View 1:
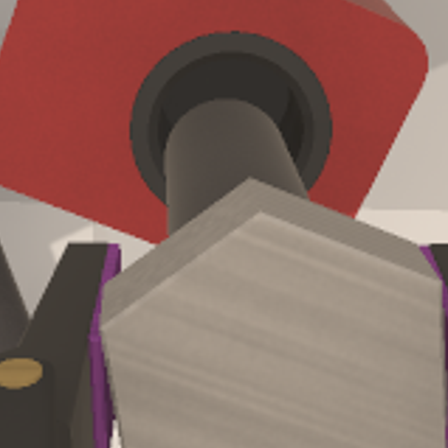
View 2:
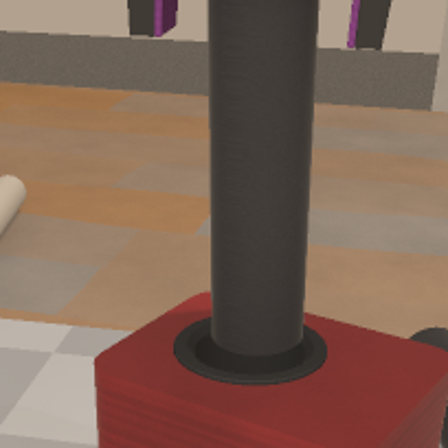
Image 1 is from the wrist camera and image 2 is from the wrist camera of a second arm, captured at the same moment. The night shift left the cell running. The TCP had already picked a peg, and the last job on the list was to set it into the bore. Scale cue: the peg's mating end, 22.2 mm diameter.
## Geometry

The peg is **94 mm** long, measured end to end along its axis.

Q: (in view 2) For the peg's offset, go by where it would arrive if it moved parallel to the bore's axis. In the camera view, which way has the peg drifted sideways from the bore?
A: To the right
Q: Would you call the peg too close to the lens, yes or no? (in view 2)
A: No
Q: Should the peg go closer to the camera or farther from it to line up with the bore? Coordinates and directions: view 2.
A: Closer
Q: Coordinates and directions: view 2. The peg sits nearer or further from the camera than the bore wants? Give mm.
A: Further, 4.1 mm.
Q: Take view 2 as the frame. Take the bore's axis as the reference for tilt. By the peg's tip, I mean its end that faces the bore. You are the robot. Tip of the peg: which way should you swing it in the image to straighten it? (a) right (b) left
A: b
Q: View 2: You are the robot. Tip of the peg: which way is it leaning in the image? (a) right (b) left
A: a
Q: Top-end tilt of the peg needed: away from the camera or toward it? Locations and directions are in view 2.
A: The top end needs tilting 2° away from the camera.
